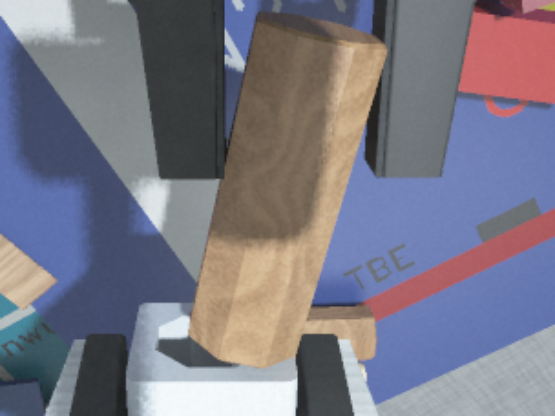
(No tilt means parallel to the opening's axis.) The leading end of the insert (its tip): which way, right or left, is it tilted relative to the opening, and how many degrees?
Left, 11°
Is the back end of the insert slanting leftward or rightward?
It slants rightward.
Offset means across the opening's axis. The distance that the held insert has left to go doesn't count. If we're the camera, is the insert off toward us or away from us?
toward us
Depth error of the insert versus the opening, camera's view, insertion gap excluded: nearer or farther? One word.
nearer
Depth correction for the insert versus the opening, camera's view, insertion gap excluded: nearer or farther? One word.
farther
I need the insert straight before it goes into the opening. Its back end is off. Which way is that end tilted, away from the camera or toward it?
Toward the camera.
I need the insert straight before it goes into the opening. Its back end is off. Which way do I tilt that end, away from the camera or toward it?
Away from the camera.
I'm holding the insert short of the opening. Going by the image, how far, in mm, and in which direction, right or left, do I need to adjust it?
4.7 mm, left
